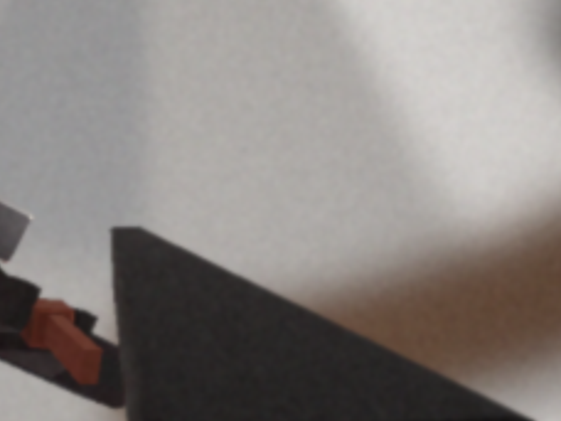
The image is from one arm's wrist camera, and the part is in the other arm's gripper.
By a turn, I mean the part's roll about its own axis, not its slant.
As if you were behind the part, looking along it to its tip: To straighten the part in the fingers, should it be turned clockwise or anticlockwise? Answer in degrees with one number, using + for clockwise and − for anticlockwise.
-22
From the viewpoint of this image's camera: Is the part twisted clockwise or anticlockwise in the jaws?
anticlockwise
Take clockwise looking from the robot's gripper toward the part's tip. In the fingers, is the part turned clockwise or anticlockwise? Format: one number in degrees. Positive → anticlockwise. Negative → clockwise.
-22
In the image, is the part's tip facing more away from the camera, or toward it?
toward
